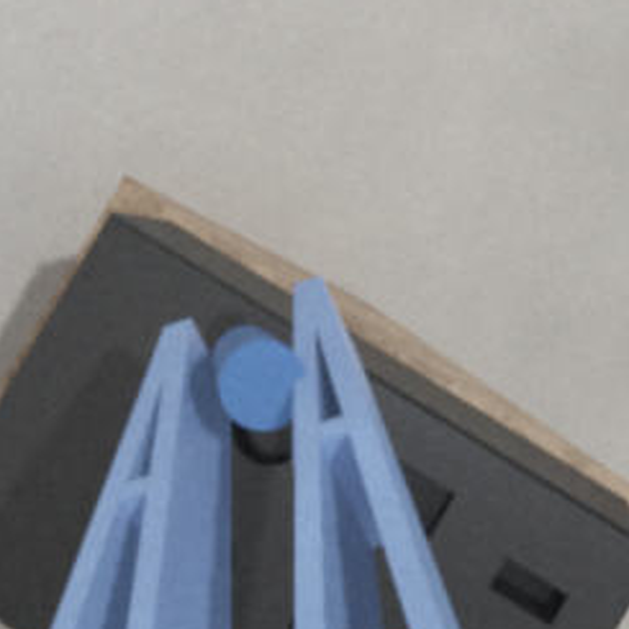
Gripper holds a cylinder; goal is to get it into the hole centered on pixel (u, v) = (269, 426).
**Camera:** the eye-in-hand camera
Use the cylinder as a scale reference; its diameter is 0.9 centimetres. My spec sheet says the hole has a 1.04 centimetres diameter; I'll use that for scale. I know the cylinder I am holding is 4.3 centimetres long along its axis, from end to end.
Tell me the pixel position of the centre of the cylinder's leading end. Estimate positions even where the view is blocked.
[246, 360]

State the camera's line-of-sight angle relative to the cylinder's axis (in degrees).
4°

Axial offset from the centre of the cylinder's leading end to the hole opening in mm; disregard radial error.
Can't tell exactly from nearly end-on: roughly 0 to 10 mm. A look from the side would settle it.

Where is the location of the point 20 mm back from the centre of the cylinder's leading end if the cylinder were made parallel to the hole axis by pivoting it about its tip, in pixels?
[219, 371]

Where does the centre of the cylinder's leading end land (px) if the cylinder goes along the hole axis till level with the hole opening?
[247, 359]

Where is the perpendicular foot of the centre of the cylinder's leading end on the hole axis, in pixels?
[268, 427]

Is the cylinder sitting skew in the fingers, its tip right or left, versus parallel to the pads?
Left

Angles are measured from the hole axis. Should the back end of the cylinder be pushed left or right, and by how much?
Left, 12°

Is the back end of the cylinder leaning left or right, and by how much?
Right, 12°

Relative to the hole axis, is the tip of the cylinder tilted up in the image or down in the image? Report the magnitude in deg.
Down, 1°

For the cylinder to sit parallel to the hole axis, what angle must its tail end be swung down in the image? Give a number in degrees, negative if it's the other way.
1

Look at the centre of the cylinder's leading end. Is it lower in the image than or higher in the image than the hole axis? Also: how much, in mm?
Higher, 8.8 mm
